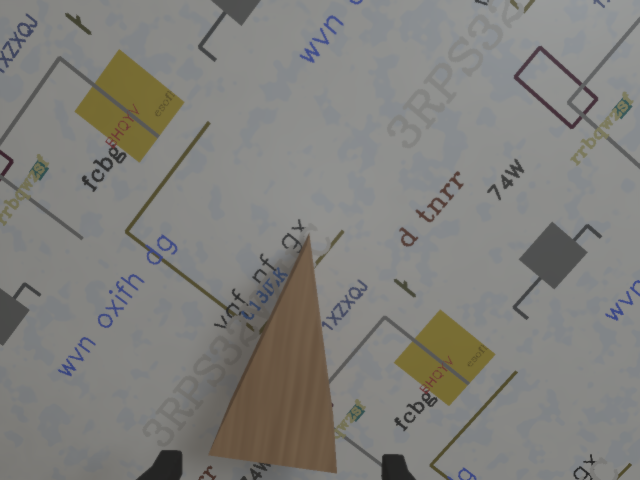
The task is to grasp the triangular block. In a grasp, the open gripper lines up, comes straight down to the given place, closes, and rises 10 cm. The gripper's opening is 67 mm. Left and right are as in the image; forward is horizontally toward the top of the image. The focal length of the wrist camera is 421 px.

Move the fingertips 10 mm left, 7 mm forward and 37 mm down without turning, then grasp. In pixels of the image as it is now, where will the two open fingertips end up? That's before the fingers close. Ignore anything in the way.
(186, 389) and (345, 392)

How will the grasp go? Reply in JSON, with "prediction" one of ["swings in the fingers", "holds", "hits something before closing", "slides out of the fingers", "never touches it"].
{"prediction": "holds"}
